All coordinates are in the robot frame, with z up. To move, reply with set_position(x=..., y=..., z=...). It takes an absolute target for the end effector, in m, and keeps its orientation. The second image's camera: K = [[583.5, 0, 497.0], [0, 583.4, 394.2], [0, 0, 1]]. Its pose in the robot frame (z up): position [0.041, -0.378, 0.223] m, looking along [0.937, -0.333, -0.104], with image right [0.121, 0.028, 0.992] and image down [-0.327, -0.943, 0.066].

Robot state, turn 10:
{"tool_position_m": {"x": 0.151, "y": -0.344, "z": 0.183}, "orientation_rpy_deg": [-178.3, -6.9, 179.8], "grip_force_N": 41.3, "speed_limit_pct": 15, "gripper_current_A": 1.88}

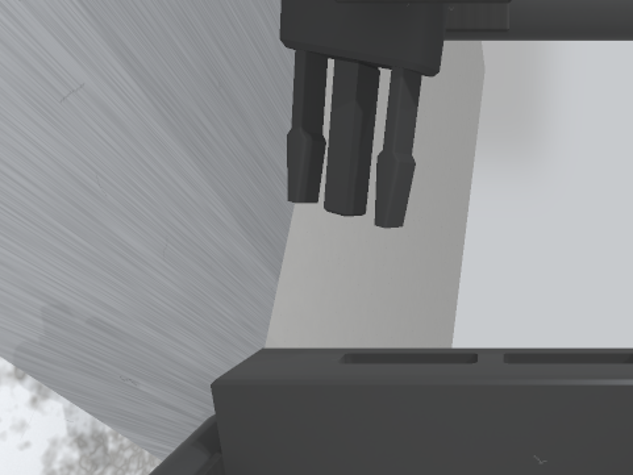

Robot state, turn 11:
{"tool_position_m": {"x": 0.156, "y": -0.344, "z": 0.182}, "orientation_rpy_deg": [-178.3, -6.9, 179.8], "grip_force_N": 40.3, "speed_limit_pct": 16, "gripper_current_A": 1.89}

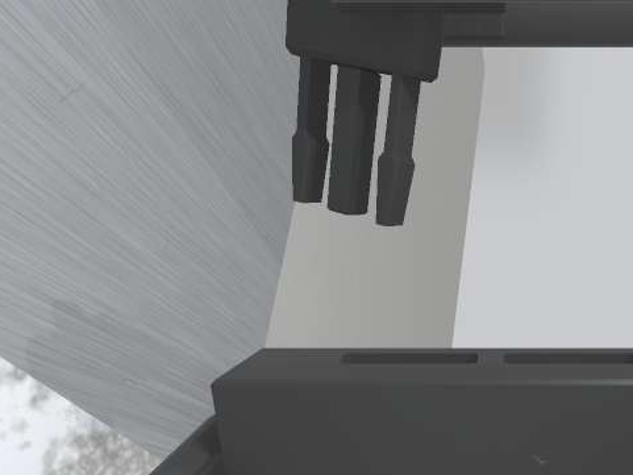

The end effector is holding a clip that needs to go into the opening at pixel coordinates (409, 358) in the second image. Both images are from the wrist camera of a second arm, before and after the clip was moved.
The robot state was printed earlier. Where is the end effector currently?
{"x": 0.156, "y": -0.344, "z": 0.182}

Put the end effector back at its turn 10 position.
set_position(x=0.151, y=-0.344, z=0.183)

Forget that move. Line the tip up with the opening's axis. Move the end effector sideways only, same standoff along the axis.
set_position(x=0.143, y=-0.344, z=0.197)

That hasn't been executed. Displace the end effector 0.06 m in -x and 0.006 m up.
set_position(x=0.096, y=-0.344, z=0.188)

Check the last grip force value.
40.3 N
